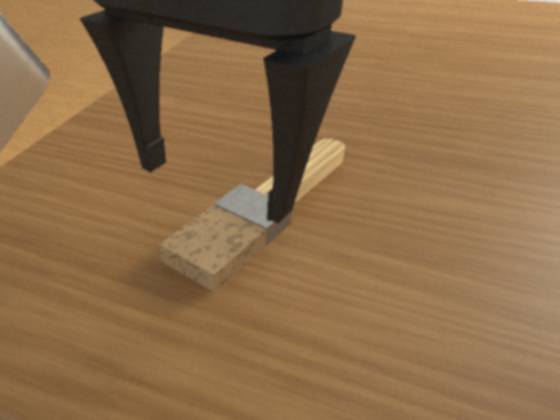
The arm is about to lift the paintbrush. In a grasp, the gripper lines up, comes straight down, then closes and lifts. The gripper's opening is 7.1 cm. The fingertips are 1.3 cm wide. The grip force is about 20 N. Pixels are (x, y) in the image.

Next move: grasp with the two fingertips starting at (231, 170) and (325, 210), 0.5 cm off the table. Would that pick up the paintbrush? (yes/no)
yes
